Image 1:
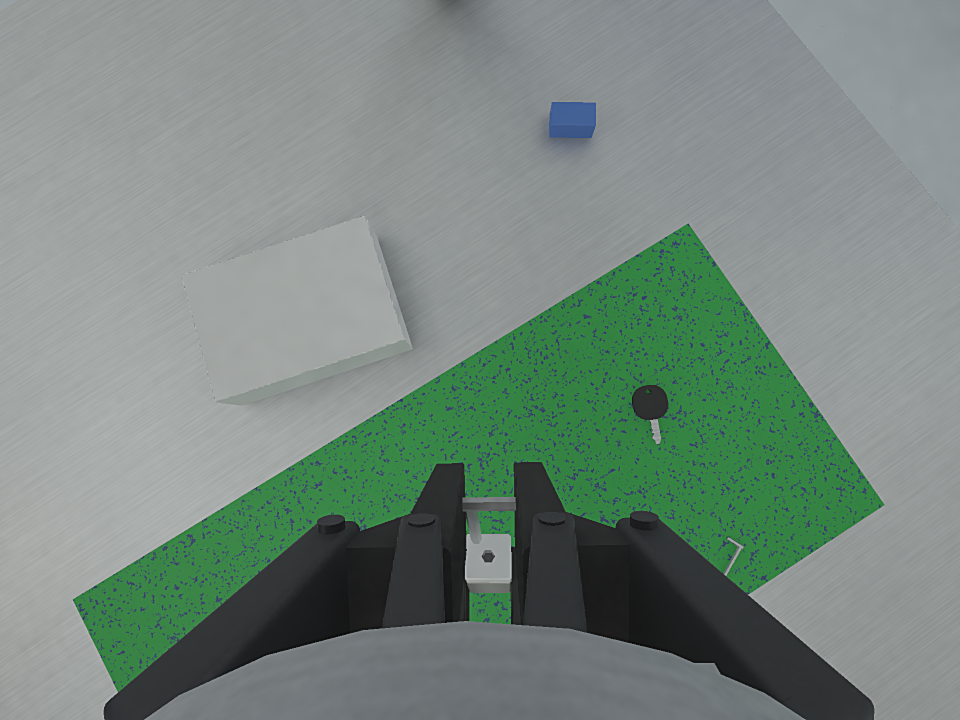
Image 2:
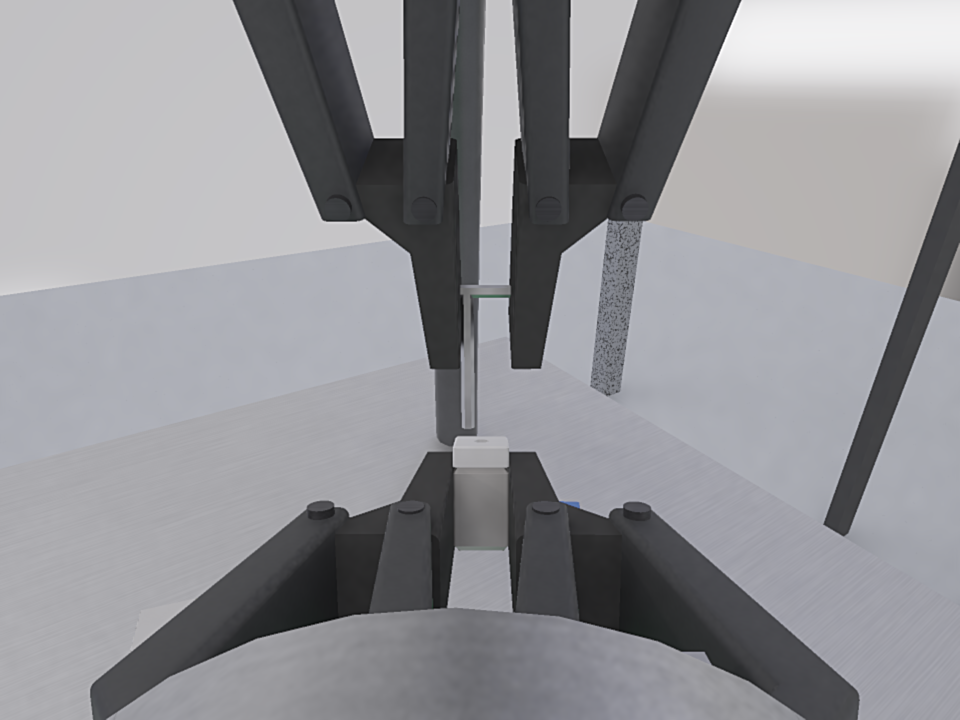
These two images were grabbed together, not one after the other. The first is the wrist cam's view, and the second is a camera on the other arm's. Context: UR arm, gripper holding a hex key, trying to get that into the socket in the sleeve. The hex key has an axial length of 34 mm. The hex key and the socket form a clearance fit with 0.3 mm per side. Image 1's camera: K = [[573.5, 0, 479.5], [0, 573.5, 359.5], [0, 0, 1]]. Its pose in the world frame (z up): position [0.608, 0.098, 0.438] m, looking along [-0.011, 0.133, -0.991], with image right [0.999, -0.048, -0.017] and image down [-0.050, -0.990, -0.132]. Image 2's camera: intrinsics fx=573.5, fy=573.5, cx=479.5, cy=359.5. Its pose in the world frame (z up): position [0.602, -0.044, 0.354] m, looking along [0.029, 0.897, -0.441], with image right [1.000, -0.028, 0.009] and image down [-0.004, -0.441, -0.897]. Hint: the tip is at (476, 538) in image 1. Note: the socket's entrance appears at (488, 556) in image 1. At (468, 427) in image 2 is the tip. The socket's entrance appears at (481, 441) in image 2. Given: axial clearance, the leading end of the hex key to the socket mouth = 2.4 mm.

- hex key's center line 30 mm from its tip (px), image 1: (470, 507)
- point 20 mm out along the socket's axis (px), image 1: (486, 538)
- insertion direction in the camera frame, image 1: [0.03, 0.51, 0.86]
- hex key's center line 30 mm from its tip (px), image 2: (467, 300)
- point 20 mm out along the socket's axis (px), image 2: (481, 354)
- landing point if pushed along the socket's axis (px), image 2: (468, 437)
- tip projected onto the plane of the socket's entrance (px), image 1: (476, 541)
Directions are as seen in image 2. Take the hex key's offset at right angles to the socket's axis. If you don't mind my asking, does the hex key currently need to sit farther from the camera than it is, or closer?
closer
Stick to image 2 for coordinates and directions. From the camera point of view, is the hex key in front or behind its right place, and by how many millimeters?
Behind, 4.1 mm
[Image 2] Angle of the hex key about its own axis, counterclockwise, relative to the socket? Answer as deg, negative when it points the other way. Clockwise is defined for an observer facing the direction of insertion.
1
